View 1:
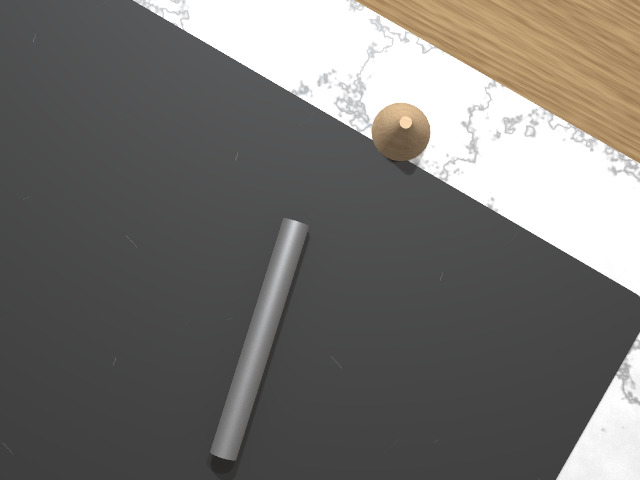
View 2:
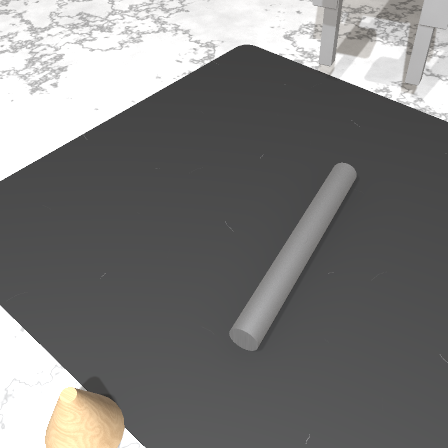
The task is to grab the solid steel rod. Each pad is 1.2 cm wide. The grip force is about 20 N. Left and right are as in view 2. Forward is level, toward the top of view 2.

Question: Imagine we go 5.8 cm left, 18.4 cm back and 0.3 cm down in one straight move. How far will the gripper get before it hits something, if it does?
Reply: All the way
